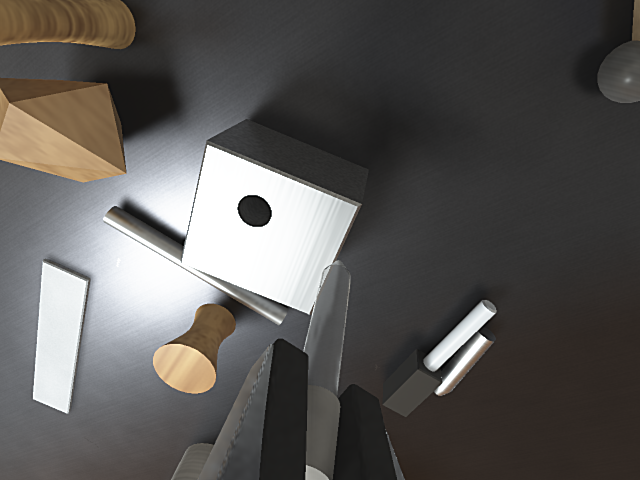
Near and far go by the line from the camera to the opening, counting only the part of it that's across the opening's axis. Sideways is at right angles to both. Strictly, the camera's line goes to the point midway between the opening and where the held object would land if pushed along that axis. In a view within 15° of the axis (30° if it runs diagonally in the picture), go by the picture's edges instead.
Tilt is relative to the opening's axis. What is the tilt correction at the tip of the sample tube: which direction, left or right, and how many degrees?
Right, 2°
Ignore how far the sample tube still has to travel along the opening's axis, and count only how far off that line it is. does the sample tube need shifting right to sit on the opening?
no
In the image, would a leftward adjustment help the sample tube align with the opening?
Yes
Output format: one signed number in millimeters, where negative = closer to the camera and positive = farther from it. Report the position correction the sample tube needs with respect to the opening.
-1.4
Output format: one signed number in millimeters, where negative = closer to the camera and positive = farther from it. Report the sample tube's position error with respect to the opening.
1.4
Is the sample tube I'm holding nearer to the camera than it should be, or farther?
It's farther than it should be.
